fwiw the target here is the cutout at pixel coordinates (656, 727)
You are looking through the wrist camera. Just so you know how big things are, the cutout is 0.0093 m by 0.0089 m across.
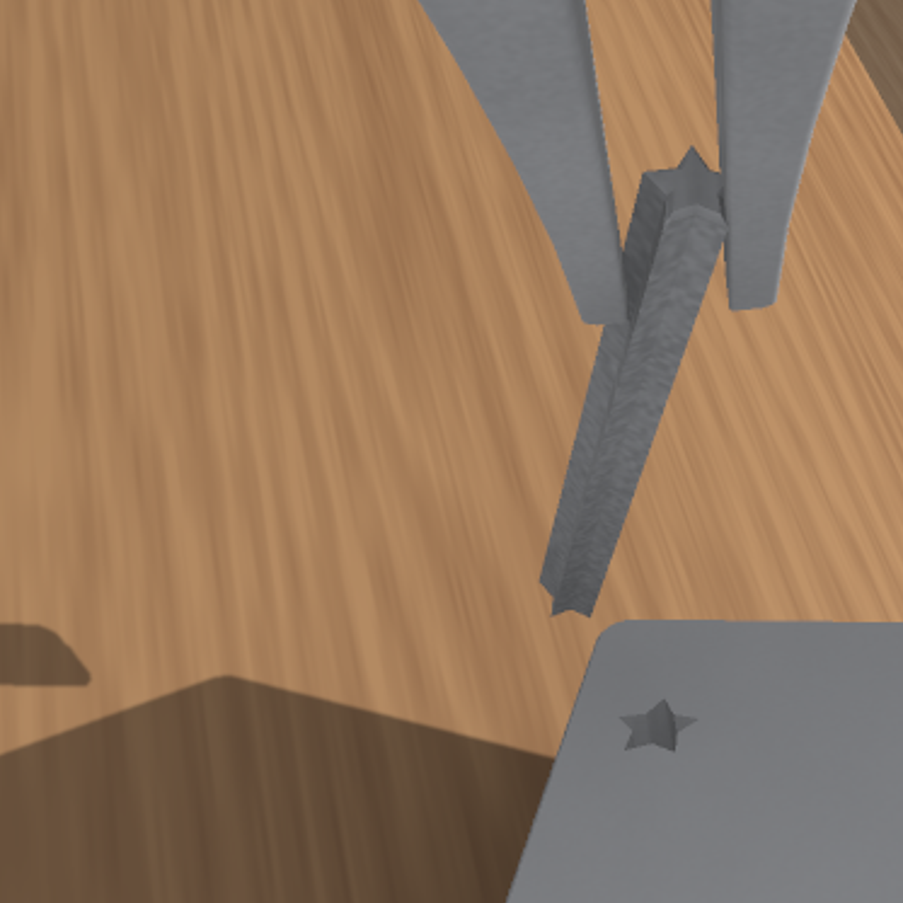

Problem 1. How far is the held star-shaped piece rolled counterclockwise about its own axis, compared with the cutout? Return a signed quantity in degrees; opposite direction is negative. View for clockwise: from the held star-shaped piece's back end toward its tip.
13
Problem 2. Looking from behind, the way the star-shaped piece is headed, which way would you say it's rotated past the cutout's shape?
Counterclockwise.
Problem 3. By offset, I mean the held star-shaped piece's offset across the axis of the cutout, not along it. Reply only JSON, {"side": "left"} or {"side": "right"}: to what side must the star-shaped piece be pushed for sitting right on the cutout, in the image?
{"side": "right"}
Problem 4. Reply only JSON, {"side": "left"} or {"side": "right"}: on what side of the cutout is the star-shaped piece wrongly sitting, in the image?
{"side": "left"}
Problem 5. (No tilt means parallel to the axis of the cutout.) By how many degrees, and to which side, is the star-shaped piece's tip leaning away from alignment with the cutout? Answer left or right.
11 degrees, left
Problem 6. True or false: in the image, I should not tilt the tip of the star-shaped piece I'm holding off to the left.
True
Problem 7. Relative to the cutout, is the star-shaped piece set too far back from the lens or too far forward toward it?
Too far back from the lens, 17.4 mm.
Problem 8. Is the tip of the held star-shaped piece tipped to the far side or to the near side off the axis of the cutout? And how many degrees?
Far side, 34°
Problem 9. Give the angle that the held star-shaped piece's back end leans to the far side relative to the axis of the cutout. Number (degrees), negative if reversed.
-34
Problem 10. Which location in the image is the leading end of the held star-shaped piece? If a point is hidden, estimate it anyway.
(569, 593)
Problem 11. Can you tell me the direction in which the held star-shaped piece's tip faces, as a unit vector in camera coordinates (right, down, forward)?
[-0.16, 0.40, 0.90]
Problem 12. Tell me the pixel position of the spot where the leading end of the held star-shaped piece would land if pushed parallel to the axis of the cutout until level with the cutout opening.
(580, 644)
